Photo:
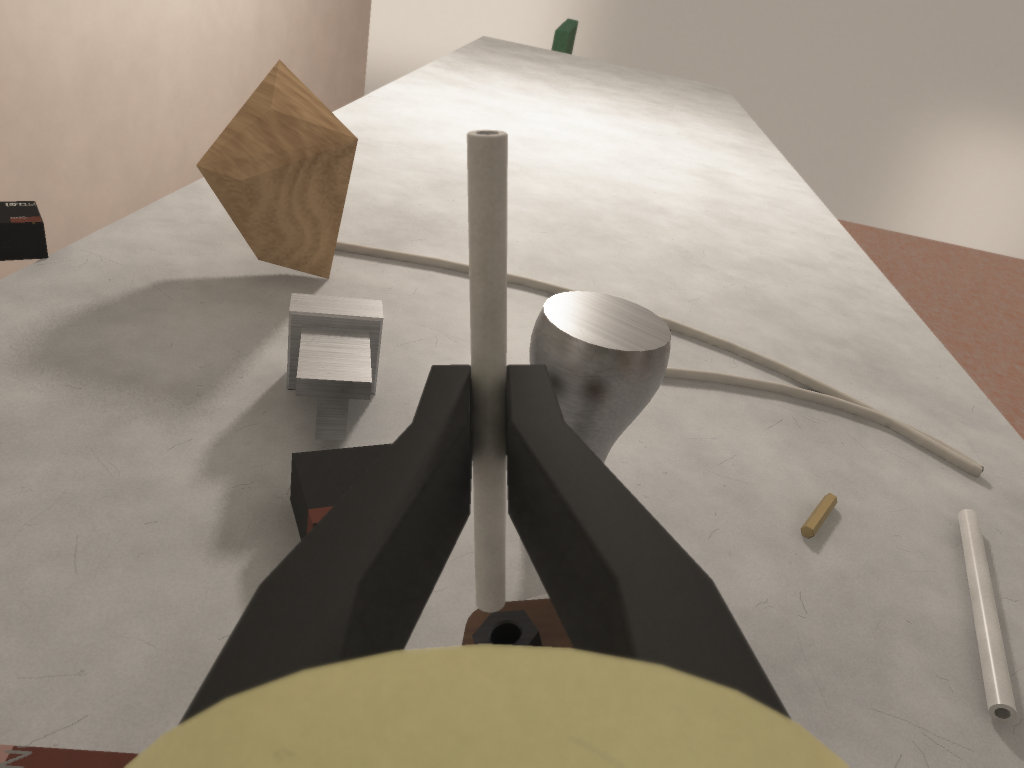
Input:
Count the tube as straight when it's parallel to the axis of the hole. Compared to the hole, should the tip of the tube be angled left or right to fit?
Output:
Right.
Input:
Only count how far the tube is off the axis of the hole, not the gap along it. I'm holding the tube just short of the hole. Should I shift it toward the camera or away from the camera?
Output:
I should shift it toward the camera.
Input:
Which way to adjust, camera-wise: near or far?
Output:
Near.
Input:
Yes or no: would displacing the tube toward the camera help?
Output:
Yes
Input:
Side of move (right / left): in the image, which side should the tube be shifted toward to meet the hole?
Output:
Right
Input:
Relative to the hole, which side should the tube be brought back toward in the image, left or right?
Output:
Right
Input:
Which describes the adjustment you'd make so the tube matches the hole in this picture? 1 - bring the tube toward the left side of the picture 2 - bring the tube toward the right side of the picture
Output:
2
